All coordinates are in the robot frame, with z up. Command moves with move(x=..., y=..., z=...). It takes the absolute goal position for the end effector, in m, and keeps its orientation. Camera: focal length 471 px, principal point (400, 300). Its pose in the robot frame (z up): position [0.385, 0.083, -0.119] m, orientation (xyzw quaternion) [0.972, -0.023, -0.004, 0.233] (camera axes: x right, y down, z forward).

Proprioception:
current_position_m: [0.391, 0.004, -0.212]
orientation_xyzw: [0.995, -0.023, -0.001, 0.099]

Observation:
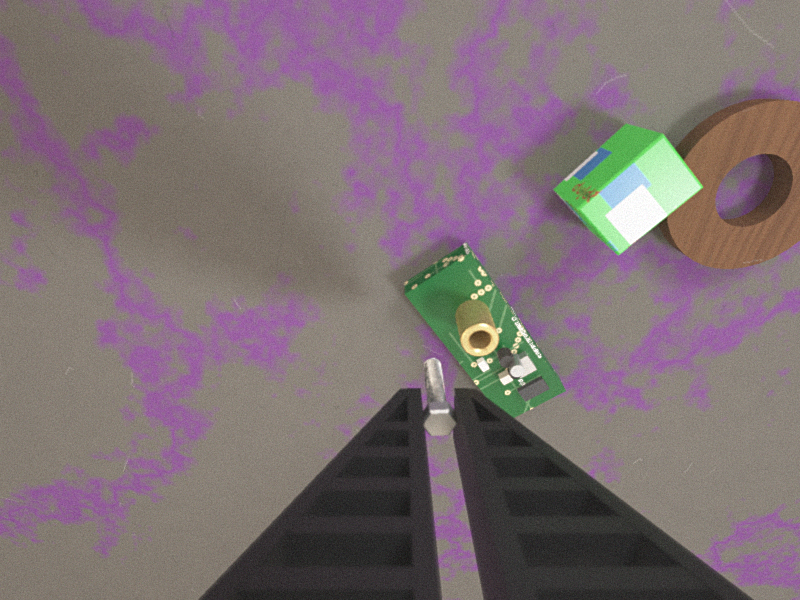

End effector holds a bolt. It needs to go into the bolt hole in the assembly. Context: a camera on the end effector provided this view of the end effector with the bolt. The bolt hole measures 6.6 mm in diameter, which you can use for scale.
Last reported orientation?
[0.995, -0.023, -0.001, 0.099]

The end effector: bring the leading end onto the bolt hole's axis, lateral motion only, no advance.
move(x=0.405, y=0.007, z=-0.212)

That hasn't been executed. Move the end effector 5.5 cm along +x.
move(x=0.446, y=0.004, z=-0.212)
